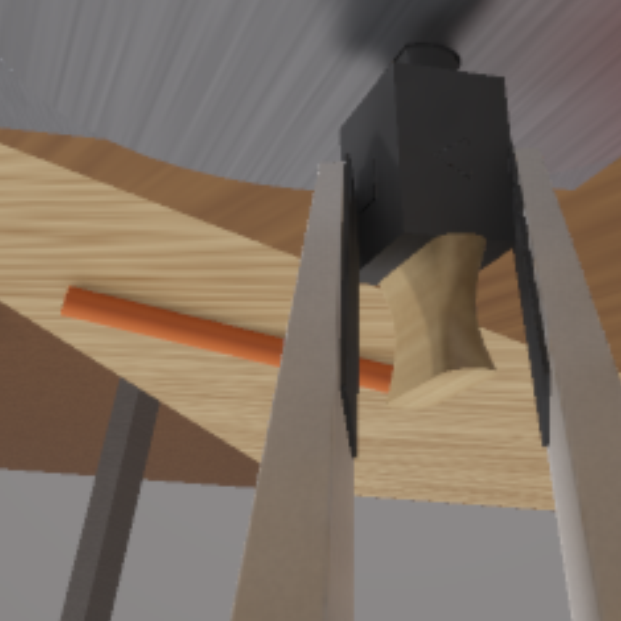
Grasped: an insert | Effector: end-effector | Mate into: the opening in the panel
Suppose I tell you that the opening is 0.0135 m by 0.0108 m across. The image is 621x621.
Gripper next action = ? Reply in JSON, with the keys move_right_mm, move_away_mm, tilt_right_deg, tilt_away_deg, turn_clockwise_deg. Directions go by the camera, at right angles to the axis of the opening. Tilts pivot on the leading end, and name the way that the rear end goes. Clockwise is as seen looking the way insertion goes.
{"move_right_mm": 0.2, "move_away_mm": 0.1, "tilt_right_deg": 0, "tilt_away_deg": 0, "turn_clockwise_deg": 0}
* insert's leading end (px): x=416, y=65
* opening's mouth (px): x=416, y=65
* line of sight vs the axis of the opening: 61.4 deg
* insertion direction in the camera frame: [-0.05, -0.92, 0.38]

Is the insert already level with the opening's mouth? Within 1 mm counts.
yes
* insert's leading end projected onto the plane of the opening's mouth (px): x=415, y=64
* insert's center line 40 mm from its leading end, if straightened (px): x=433, y=323
